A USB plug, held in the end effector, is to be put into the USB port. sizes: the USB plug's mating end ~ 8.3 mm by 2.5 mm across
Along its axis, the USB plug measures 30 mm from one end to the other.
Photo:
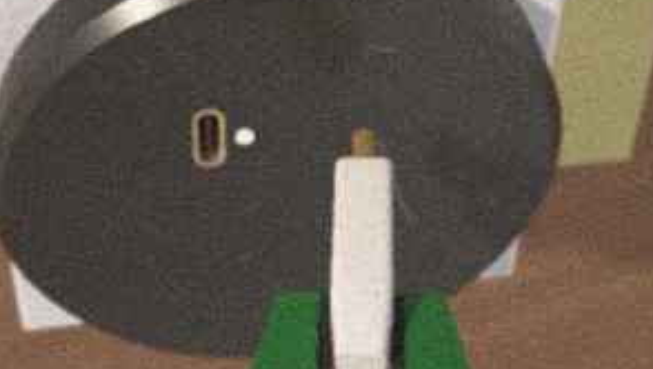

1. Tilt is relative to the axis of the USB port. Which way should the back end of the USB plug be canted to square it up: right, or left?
It should be canted right.

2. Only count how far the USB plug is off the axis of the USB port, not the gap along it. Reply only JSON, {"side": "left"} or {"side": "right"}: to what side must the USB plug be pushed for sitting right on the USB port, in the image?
{"side": "left"}

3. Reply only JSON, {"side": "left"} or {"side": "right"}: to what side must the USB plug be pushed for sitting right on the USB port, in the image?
{"side": "left"}

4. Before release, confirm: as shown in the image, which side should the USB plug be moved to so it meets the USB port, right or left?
Left

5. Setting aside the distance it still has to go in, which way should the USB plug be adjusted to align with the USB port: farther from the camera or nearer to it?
Farther

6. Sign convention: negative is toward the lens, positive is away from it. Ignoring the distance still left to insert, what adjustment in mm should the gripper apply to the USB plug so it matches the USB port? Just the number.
2
